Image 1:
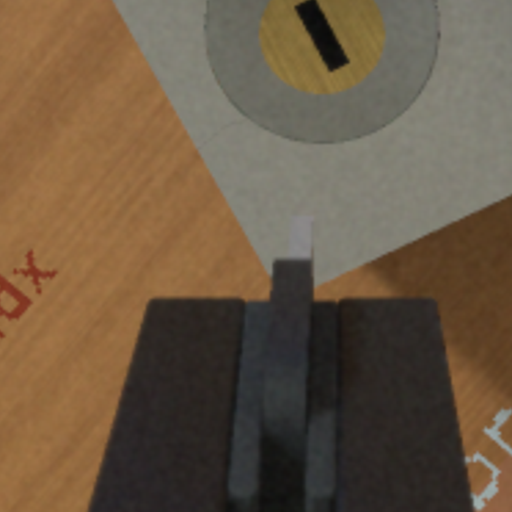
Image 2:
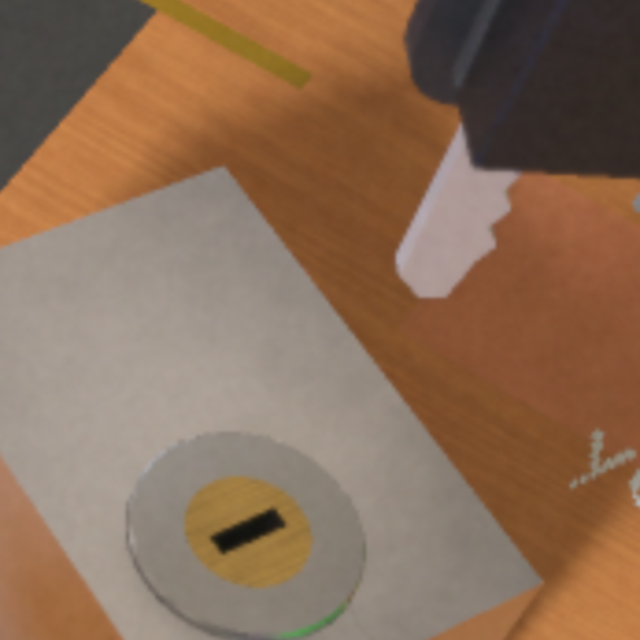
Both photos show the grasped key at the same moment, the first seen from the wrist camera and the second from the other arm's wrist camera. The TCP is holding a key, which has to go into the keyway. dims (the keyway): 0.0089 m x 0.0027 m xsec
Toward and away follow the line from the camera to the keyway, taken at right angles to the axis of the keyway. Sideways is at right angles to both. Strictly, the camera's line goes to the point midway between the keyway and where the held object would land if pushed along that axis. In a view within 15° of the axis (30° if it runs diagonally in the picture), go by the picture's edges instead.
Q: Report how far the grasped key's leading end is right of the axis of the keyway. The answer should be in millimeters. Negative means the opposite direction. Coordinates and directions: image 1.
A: -1.0

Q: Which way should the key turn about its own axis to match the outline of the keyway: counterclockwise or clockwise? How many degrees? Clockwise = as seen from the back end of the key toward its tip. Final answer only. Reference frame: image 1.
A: Counterclockwise, 27 degrees

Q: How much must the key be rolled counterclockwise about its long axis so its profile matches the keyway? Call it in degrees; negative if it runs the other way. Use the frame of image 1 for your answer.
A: 27

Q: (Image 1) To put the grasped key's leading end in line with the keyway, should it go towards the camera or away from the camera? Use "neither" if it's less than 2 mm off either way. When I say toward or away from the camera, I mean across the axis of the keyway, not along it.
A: Towards

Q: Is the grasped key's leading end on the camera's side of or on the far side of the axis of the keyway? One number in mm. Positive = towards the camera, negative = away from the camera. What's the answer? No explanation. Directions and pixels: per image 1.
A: -5.8
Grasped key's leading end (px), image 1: [303, 243]
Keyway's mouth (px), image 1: [322, 34]
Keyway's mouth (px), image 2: [248, 531]
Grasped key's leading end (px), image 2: [429, 288]
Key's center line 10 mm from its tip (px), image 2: [466, 217]
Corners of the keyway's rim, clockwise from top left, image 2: [208, 536], [274, 507], [287, 526], [222, 555]
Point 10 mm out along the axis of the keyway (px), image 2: [272, 479]
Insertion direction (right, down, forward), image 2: [-0.16, 0.50, 0.85]
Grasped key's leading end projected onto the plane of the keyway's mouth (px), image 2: [300, 542]
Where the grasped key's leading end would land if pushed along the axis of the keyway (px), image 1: [311, 82]
